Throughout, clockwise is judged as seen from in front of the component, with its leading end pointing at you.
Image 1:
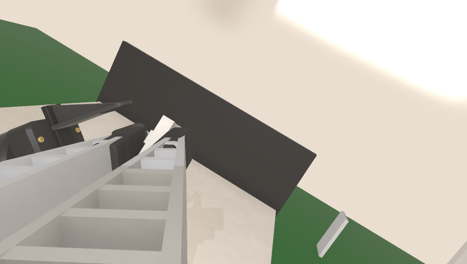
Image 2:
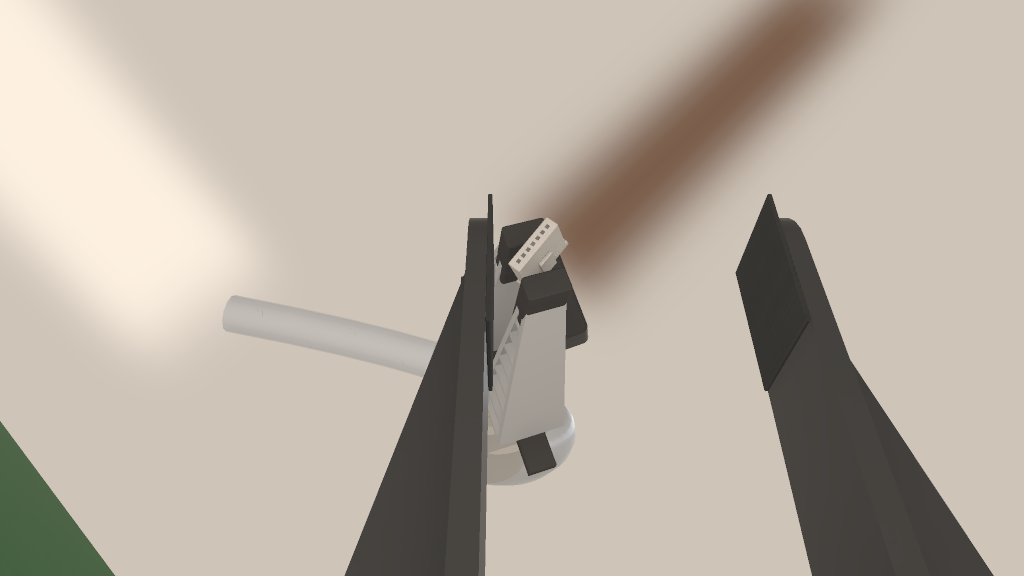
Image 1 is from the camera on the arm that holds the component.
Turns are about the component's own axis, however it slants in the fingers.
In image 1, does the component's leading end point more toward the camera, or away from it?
Away
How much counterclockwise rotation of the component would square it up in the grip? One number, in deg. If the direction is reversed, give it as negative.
-30
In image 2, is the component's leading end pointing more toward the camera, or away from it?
Toward
